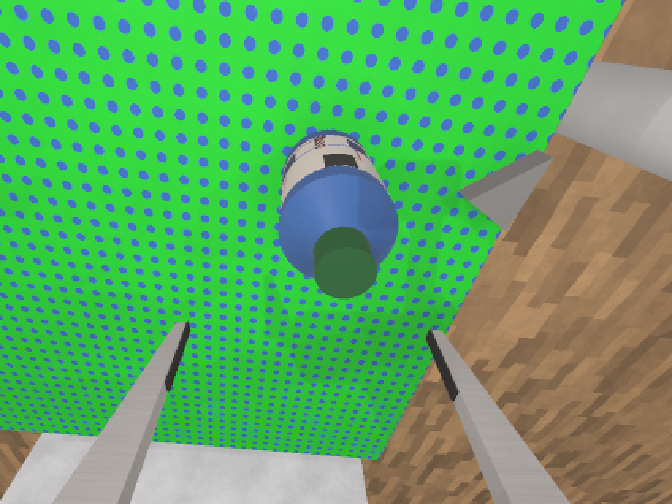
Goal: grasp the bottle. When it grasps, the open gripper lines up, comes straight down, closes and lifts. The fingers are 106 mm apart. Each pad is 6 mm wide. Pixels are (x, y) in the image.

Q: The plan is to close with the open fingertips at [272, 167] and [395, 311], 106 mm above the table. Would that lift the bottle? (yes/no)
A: yes
